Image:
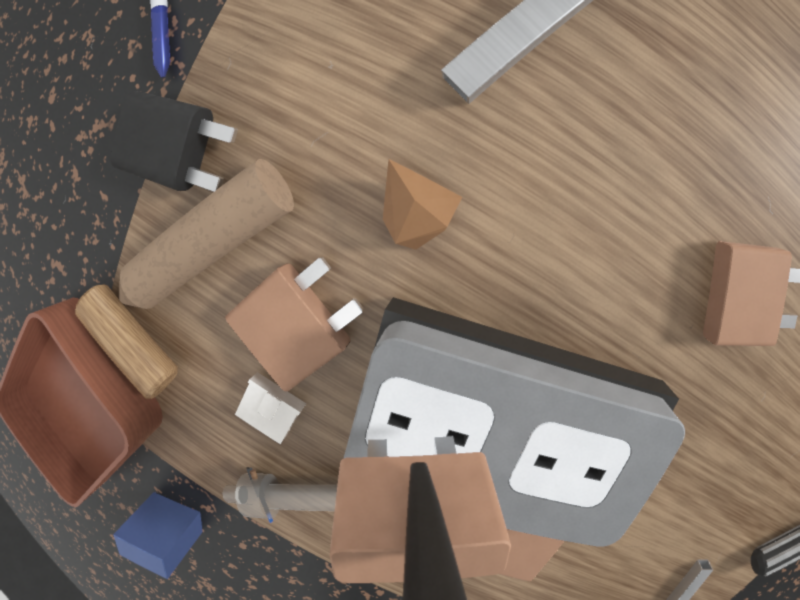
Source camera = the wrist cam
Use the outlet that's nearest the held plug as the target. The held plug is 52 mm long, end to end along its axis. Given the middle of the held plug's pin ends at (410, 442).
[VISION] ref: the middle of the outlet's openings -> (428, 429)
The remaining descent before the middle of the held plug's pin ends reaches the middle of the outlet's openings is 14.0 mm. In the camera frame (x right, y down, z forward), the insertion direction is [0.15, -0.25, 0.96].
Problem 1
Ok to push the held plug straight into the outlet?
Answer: Not yet. Swing the held plug's tail end 11 deg to the left and 3 deg nearer to the camera, pivoting on its tip. Turn it 16 deg clockwise, as seen from its tail end. Shift the held plug 5 mm to the right and 3 mm further from the camera. Then guide it straight in.
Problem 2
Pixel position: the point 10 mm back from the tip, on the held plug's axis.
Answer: (412, 461)
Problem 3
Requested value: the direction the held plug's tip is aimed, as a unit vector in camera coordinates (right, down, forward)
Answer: [-0.03, -0.34, 0.94]
